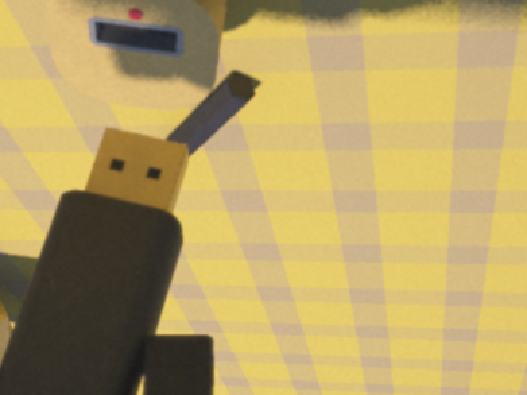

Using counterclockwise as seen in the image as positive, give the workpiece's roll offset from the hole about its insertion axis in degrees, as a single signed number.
4.0
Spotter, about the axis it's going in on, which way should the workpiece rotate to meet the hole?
Clockwise
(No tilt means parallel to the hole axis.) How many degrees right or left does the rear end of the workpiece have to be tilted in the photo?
7.8° right.
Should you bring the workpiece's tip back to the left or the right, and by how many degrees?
The left, 7.8°
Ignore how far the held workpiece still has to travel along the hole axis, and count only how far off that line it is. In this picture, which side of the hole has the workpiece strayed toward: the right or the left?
It has strayed toward the right.
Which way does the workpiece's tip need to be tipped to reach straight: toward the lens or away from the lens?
Away from the lens, by 1.7°.
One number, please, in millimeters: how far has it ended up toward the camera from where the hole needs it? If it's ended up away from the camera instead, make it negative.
+1 mm
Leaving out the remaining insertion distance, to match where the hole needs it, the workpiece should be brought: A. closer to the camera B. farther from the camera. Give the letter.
B
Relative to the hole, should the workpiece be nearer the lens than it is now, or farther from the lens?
Farther
